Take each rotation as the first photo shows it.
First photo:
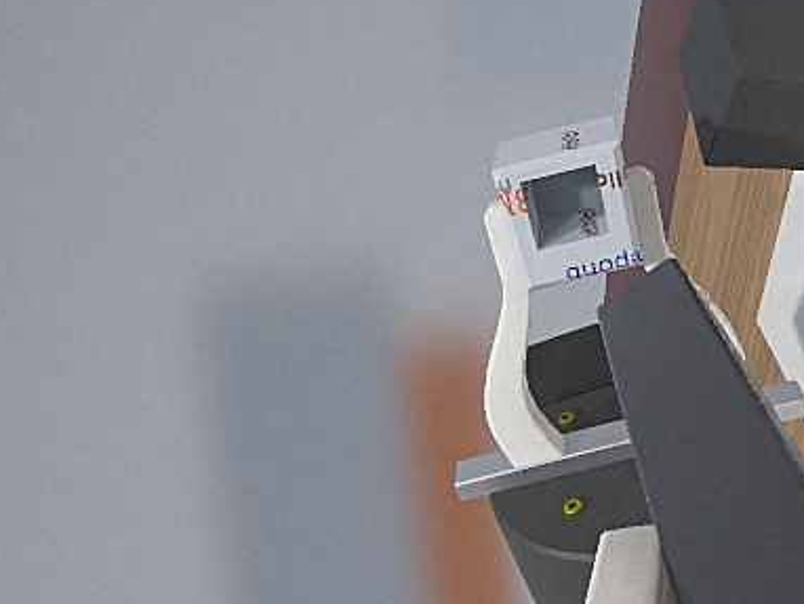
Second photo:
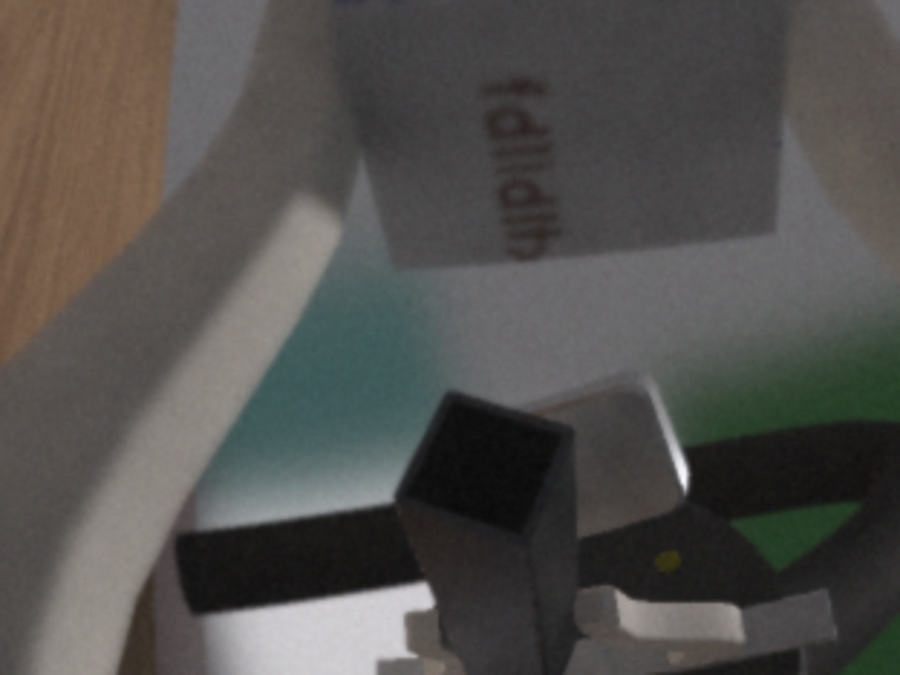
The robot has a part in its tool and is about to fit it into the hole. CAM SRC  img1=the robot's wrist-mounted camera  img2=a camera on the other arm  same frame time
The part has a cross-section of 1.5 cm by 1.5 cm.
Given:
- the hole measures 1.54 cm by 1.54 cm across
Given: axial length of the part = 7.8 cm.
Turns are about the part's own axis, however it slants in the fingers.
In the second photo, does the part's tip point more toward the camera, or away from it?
Toward
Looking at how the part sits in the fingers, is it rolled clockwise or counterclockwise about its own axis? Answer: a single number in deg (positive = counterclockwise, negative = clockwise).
24
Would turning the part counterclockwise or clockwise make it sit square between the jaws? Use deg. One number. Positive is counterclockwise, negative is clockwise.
-24
